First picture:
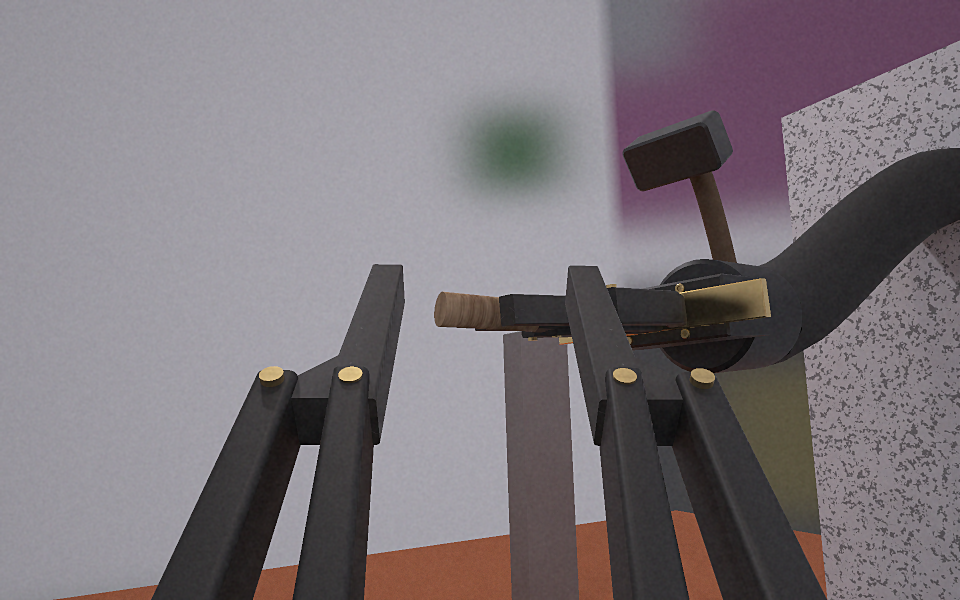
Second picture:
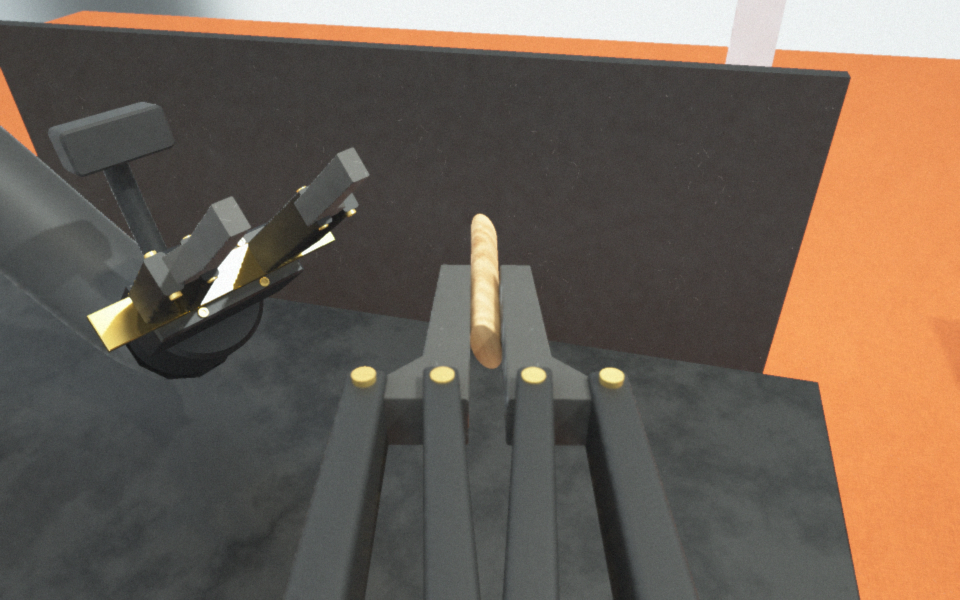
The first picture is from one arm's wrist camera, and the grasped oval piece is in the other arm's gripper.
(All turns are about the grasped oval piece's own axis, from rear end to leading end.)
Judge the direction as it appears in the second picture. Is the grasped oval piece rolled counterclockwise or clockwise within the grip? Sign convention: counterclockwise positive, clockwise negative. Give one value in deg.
17
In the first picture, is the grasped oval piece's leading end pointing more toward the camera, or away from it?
Toward
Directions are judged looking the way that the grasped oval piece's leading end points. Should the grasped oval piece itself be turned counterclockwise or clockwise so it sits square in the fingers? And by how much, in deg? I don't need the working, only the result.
Clockwise, 17°
